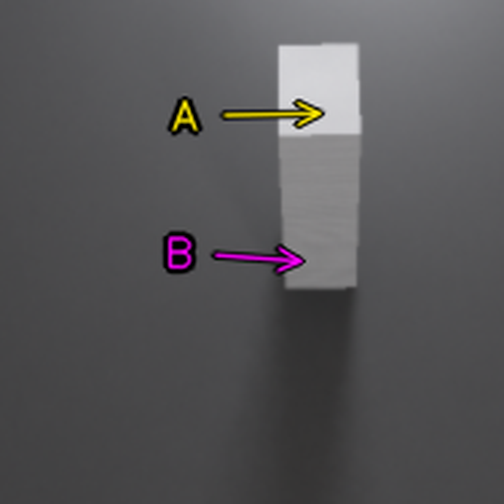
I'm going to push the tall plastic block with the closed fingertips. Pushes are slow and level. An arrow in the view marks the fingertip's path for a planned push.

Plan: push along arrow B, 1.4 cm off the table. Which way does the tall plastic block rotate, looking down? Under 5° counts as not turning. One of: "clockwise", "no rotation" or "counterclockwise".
counterclockwise
